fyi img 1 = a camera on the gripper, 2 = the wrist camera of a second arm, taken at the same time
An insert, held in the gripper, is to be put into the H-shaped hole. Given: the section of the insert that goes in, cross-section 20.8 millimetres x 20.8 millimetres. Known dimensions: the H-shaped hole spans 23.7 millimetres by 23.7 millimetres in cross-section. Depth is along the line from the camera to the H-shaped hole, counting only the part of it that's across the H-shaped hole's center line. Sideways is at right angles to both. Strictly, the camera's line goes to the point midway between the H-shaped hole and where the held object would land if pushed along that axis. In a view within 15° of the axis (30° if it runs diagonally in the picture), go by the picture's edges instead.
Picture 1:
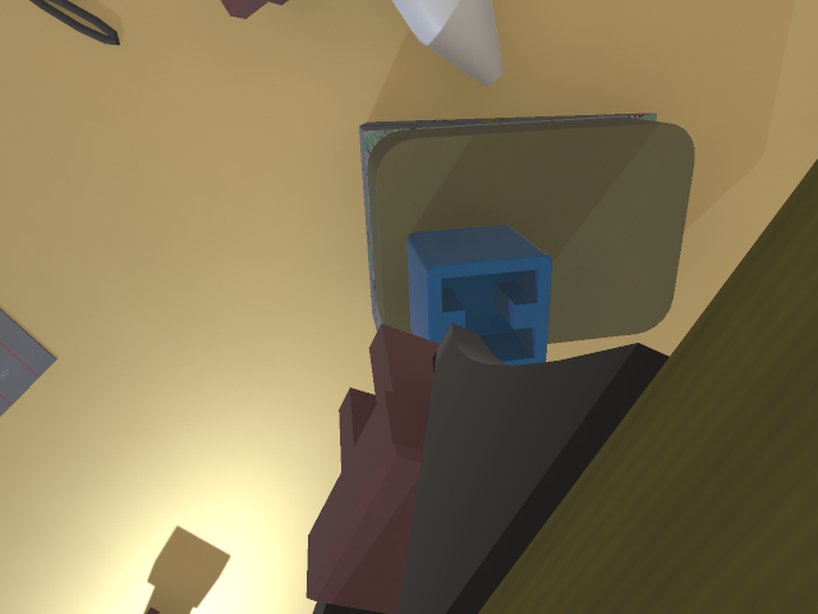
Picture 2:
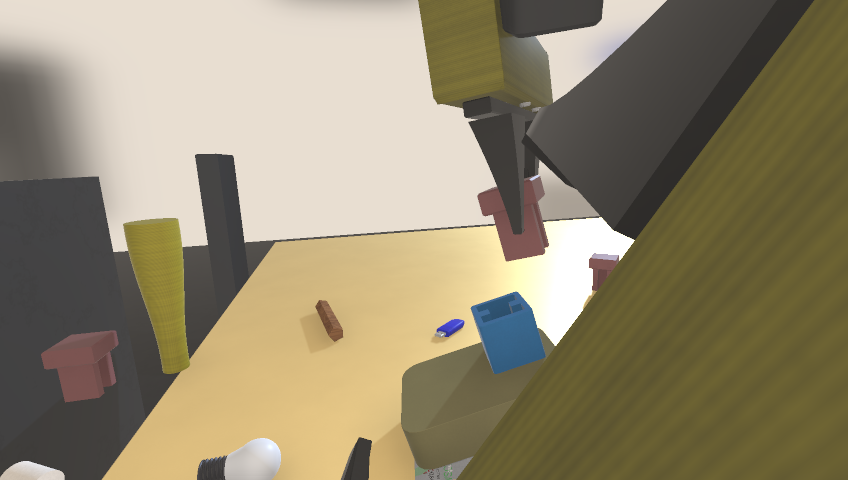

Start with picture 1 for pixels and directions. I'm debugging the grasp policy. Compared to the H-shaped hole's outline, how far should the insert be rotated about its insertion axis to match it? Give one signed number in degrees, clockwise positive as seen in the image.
-27°
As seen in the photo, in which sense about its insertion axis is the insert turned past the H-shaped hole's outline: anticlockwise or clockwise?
clockwise
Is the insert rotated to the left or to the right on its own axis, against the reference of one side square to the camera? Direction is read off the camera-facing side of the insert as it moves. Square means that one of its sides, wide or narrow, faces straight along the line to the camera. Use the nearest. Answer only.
Right
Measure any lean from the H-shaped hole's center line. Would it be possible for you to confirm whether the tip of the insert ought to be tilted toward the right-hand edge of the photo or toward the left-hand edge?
It ought to be tilted toward the left-hand edge.
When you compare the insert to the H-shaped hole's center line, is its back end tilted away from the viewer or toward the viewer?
Away
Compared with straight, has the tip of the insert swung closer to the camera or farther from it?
closer
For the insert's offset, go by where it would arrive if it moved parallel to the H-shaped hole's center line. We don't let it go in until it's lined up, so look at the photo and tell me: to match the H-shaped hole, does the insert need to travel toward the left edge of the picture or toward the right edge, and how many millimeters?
Toward the right edge, 22.1 mm
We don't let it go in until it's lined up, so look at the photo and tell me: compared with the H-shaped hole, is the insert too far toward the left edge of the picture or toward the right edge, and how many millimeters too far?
Toward the left edge, 22.1 mm
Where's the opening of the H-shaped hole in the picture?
(490, 320)
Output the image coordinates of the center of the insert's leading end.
(408, 383)
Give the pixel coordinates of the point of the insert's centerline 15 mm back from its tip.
(419, 433)
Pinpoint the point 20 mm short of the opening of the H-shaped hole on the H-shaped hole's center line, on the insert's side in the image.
(517, 357)
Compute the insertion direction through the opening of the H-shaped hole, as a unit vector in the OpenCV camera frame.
[-0.16, -0.38, 0.91]
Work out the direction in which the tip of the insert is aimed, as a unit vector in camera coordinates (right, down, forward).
[-0.13, -0.46, 0.88]
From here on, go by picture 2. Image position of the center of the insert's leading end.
(528, 253)
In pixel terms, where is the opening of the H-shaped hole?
(499, 307)
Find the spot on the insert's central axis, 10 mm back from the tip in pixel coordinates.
(523, 235)
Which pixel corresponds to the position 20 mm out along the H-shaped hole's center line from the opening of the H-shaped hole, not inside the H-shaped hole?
(489, 275)
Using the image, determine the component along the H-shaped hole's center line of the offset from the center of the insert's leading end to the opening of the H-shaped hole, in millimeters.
25.4 mm
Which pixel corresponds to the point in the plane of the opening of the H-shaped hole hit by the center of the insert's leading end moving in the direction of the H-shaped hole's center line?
(539, 294)
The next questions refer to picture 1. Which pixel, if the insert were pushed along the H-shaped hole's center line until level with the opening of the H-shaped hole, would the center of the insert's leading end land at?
(390, 329)
